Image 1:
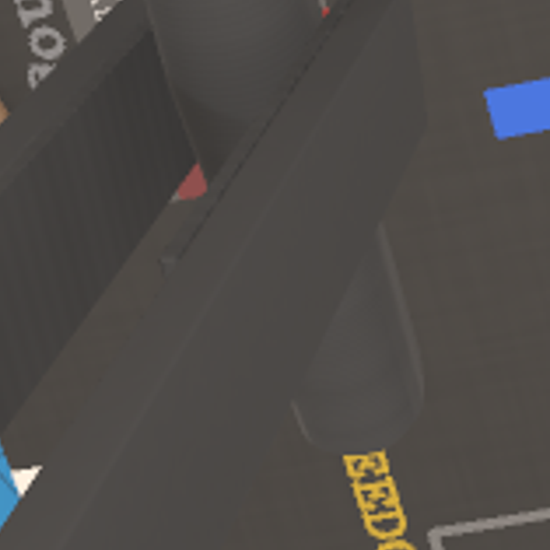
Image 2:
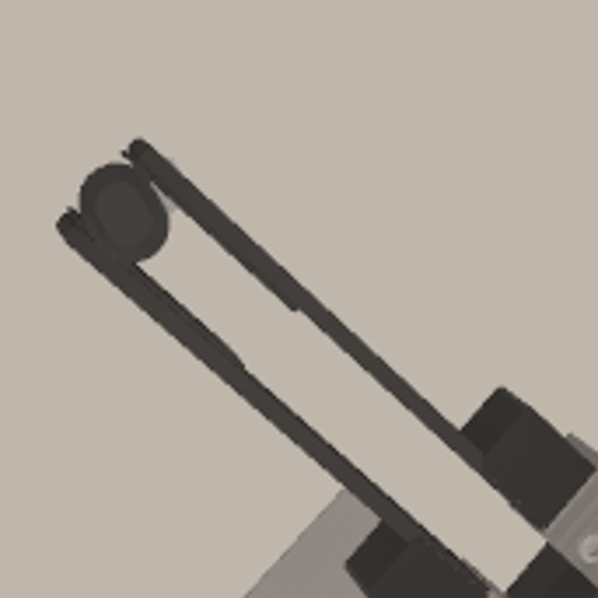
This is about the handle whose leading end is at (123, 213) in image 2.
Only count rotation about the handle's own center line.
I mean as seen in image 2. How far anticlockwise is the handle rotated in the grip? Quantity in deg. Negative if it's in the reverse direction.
-16

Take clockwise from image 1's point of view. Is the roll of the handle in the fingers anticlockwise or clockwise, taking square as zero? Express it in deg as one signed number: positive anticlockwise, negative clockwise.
16

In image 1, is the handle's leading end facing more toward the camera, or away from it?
away

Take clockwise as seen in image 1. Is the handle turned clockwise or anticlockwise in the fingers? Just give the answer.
anticlockwise

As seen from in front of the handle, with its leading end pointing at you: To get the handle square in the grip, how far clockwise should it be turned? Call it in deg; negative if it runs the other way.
-16
